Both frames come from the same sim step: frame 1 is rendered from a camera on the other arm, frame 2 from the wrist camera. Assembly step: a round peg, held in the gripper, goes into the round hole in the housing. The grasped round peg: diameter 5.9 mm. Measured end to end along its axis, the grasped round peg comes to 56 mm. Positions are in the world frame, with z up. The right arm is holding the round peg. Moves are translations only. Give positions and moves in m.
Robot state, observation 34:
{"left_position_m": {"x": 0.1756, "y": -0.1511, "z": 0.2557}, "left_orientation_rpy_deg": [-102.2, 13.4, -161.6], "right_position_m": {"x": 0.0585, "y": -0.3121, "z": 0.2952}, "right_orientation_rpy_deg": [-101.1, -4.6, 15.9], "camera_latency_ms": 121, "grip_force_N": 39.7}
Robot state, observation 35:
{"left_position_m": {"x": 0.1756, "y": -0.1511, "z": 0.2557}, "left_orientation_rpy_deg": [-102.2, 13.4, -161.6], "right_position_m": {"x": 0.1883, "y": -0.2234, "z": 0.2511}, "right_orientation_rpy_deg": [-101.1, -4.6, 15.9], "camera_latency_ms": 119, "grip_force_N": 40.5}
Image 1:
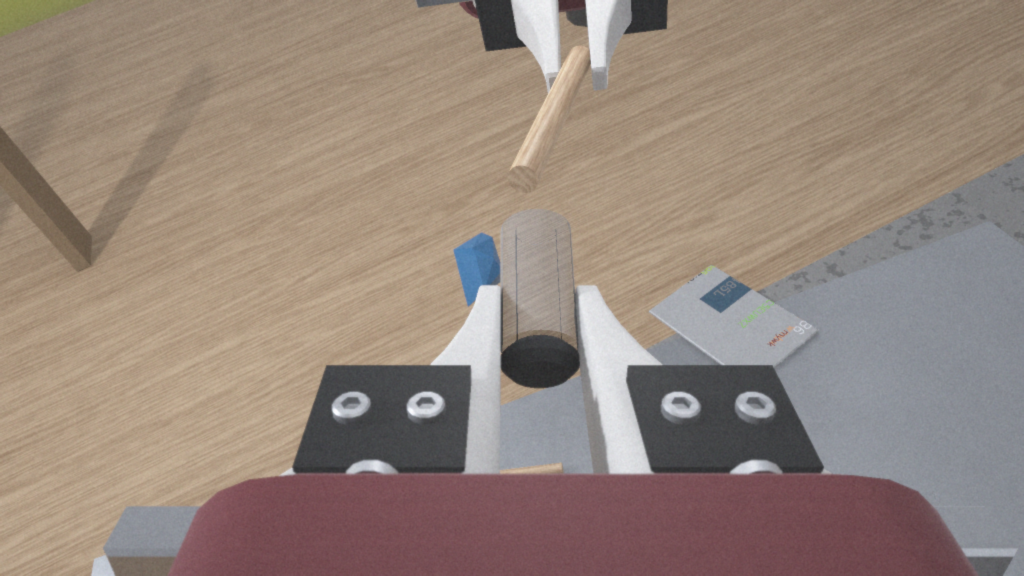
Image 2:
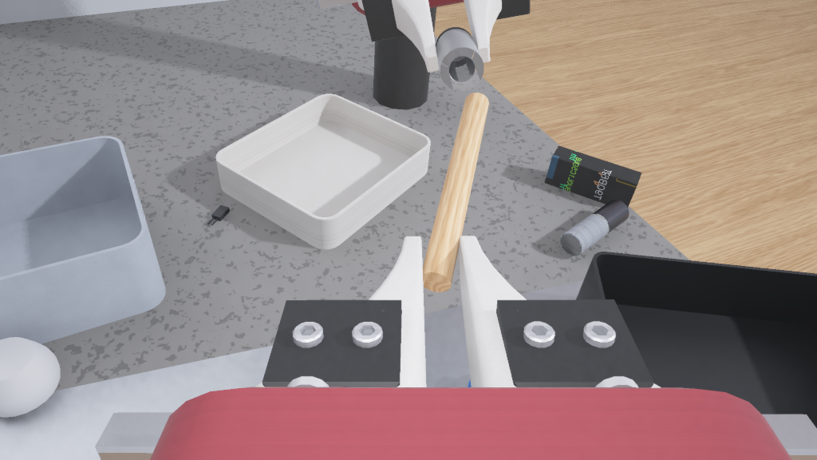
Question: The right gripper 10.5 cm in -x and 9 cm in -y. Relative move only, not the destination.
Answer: {"x": -0.1050, "y": -0.0900, "z": 0.0000}
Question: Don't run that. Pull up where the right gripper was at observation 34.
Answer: {"x": 0.0585, "y": -0.3121, "z": 0.2952}
